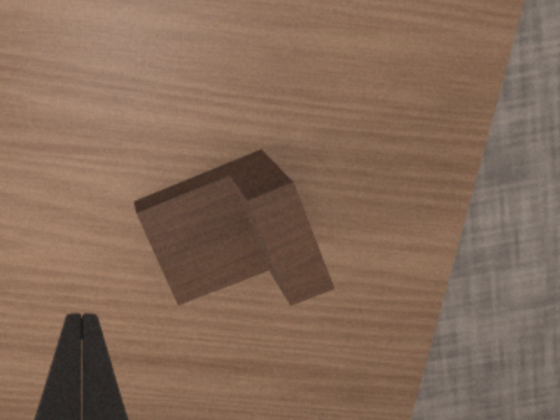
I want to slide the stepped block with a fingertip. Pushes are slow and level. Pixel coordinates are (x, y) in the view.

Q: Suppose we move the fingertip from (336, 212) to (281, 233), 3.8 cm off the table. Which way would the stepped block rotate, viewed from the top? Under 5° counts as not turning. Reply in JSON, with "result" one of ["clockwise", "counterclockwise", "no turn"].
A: {"result": "no turn"}
